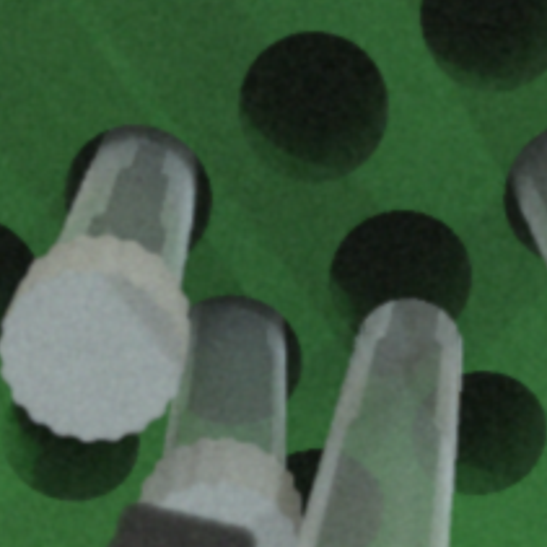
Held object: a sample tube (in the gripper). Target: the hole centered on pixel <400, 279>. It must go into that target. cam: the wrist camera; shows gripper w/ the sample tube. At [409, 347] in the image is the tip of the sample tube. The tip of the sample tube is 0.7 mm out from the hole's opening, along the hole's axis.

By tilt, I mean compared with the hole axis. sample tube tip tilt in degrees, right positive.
6

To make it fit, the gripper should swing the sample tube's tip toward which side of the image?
Left

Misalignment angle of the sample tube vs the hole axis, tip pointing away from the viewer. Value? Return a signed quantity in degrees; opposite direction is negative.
+5

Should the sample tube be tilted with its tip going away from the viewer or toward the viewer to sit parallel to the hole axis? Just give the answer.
toward

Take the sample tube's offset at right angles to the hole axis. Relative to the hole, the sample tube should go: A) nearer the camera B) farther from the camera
A

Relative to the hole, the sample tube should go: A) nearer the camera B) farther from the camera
A

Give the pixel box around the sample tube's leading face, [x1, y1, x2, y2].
[361, 301, 457, 393]

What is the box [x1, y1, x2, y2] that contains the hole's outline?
[329, 209, 472, 346]

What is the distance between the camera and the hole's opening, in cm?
13.8 cm

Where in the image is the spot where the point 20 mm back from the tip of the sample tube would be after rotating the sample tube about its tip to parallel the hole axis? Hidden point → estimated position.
[427, 442]

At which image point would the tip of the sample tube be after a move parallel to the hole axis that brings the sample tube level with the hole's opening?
[408, 344]

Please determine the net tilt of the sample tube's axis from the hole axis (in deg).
8 deg
